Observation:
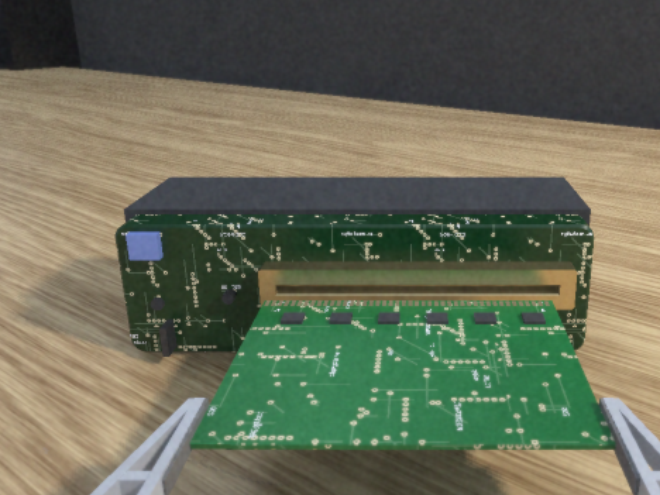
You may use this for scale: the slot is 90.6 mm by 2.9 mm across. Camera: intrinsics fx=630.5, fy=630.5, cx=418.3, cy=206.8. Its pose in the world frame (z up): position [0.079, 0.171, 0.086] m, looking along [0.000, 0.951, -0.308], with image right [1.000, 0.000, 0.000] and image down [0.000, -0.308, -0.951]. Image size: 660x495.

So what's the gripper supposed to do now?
Move the gripped circuit board 2.8 mm right and 1.1 mm towards the camera. Then guide it straight in.

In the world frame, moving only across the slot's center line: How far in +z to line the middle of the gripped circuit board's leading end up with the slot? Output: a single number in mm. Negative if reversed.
+1.1

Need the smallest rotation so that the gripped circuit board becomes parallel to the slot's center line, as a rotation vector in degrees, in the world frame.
[0, 0, 0]

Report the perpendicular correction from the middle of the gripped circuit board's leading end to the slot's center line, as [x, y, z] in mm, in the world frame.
[2.9, 0.0, 1.1]
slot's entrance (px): (417, 290)
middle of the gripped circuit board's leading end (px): (408, 302)
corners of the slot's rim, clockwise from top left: (279, 285), (556, 285), (555, 294), (279, 294)
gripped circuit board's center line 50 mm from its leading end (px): (404, 397)
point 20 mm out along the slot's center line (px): (417, 319)
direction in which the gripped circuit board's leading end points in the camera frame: [0.00, -0.31, 0.95]
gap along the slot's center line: 6.7 mm
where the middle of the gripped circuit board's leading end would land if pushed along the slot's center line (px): (408, 293)
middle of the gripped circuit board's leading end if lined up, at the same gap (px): (417, 299)
